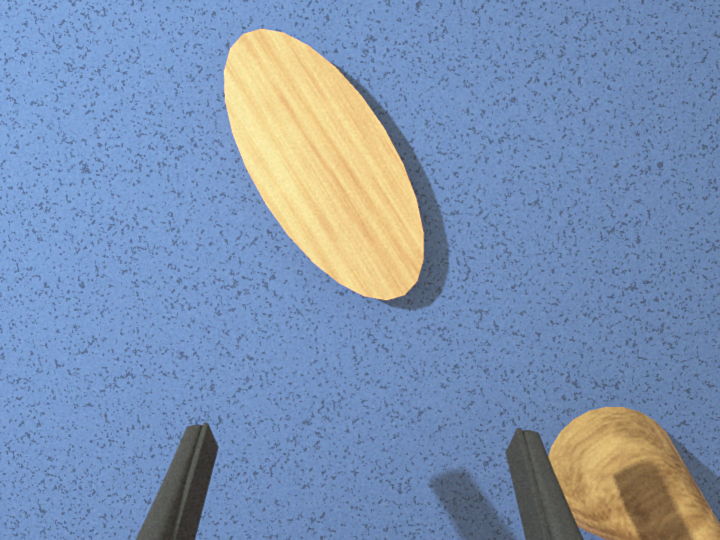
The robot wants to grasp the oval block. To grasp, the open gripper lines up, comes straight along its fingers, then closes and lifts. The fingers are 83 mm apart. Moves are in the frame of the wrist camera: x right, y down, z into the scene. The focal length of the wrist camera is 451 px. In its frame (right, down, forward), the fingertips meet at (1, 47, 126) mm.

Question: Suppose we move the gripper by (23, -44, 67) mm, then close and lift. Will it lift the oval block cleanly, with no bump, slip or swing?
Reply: No

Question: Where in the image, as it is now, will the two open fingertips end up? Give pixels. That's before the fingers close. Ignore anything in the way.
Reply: (317, 275) and (511, 278)
